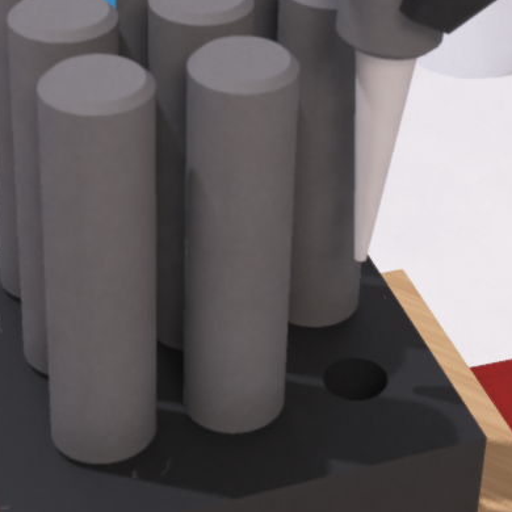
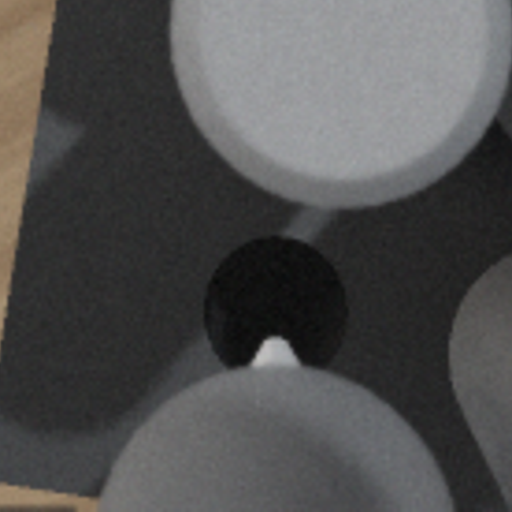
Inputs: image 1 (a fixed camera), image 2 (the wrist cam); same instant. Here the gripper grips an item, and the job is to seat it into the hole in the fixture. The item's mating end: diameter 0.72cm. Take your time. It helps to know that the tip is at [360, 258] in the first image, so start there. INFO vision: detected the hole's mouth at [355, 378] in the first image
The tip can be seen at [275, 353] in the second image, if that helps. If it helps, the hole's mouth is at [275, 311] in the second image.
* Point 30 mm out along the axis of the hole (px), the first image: [370, 176]
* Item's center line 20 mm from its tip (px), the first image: [379, 111]
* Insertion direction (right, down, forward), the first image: [-0.09, 0.87, 0.48]
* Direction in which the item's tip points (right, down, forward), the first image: [-0.14, 0.88, 0.45]
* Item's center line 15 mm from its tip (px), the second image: [275, 435]
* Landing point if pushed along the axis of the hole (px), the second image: [275, 300]
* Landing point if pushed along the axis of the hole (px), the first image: [351, 380]
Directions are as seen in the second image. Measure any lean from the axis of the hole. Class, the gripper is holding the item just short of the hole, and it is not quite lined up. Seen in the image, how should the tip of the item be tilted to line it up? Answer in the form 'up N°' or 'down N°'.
down 3°
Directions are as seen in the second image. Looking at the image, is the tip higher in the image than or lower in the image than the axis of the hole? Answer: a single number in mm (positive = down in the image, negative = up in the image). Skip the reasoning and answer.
-1
